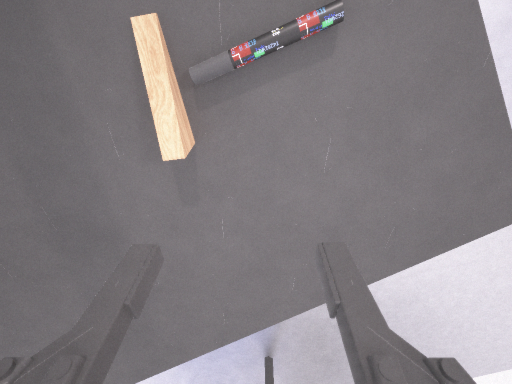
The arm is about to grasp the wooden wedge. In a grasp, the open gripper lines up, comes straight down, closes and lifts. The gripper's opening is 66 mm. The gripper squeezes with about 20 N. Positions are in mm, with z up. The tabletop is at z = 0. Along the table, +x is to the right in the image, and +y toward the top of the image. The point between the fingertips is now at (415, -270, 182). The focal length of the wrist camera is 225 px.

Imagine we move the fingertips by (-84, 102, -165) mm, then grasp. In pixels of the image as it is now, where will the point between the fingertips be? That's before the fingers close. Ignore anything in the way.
(143, 3)

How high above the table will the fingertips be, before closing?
17 mm

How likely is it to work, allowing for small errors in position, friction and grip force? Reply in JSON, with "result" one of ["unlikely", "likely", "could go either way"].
{"result": "unlikely"}

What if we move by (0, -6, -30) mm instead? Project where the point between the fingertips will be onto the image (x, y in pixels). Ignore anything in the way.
(242, 218)

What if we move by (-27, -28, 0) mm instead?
(187, 290)

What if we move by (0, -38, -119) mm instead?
(249, 183)

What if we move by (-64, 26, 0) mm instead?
(60, 201)

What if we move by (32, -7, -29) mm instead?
(299, 220)

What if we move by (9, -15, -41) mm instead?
(258, 216)

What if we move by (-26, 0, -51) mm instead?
(202, 188)
